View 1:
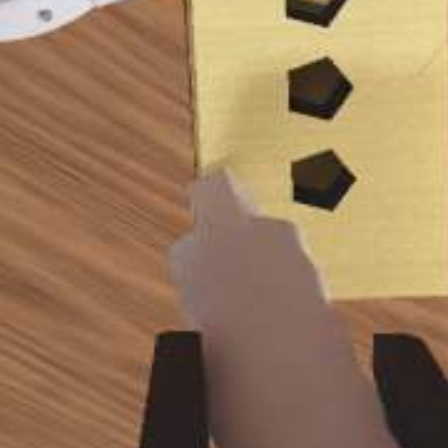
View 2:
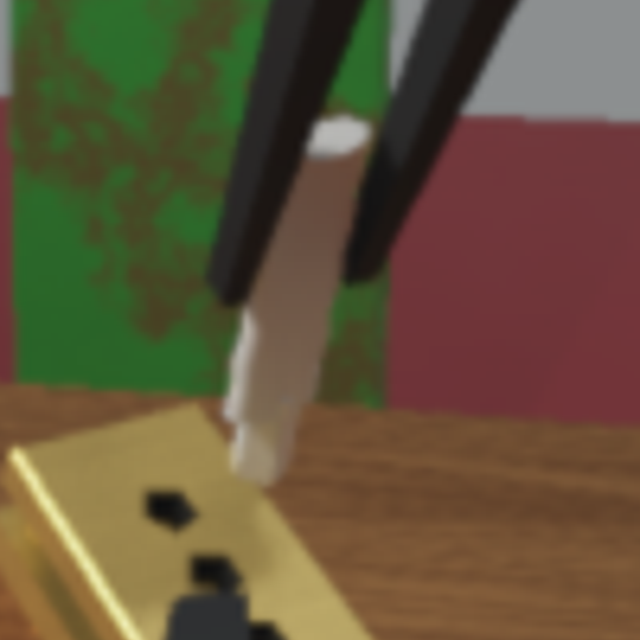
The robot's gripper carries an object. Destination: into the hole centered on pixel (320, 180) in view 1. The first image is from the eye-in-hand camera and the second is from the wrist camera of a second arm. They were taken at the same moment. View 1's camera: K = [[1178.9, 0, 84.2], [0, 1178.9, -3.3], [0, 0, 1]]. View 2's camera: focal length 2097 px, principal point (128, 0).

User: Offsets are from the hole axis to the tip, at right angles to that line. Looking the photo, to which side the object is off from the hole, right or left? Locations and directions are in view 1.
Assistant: Left
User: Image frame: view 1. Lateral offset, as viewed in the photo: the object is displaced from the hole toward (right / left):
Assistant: Left
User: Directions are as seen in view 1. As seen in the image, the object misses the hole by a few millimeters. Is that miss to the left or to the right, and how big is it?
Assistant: To the left, 12 mm
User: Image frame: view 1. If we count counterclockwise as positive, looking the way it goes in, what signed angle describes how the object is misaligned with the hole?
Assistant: 6°
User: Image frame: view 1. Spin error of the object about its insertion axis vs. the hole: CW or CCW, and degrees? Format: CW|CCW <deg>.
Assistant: CCW 6
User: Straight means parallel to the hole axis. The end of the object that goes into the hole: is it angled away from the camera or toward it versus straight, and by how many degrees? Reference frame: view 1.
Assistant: Toward the camera, 5°
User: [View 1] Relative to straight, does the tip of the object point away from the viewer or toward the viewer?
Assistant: toward
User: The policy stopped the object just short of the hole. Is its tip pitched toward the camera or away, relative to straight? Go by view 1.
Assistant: Its tip is pitched toward the camera.
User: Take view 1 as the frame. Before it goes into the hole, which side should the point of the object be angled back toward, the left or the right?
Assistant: It should be angled back toward the right.
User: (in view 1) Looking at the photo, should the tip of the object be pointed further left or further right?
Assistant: It should be pointed further right.
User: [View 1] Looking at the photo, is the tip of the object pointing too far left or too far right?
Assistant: It's pointing too far left.
